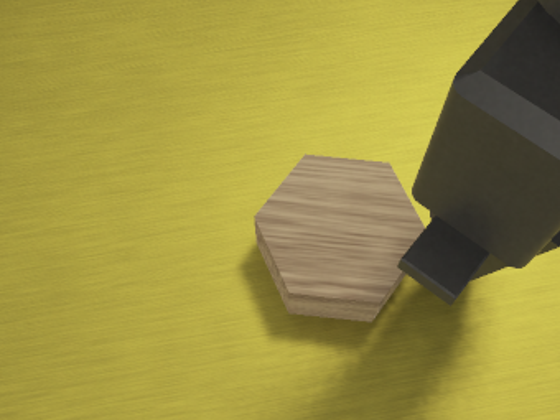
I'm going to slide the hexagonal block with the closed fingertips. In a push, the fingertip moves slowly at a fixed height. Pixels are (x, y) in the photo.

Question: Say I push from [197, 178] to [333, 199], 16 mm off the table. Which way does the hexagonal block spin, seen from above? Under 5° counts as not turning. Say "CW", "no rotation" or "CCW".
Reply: CW
